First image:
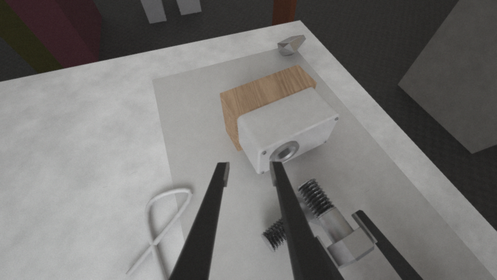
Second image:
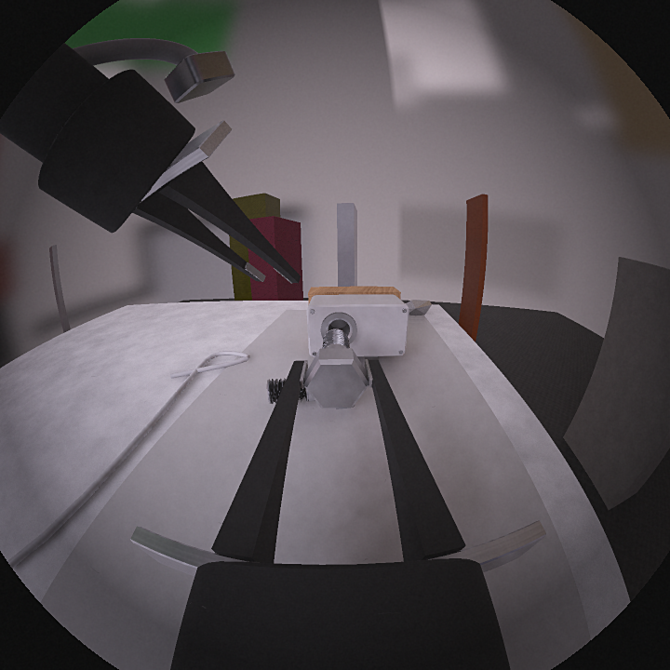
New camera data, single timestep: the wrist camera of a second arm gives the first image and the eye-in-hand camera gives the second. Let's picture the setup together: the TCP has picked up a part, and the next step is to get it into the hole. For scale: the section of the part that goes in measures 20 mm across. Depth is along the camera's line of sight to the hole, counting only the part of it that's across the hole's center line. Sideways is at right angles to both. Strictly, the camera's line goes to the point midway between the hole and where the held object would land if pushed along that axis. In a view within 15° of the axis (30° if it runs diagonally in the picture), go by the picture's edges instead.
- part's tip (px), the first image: [305, 183]
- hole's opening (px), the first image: [285, 154]
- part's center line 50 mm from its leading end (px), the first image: [343, 237]
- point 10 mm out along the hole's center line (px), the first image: [290, 162]
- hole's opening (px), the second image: [338, 330]
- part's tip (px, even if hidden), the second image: [335, 340]
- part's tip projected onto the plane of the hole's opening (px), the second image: [335, 325]
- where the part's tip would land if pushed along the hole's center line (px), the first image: [283, 152]
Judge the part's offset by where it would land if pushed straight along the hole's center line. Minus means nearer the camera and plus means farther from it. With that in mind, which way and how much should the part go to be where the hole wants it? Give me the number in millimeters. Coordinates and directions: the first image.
+6.2 mm
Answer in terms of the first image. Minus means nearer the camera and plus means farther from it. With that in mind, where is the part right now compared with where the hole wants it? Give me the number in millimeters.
-6.2 mm
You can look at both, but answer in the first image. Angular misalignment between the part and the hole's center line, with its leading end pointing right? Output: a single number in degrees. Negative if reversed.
0.0
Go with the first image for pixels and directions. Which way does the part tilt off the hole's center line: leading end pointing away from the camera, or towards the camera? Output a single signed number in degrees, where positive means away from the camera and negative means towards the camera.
0.0
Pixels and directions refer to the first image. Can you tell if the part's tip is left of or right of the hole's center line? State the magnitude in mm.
left, 0.6 mm
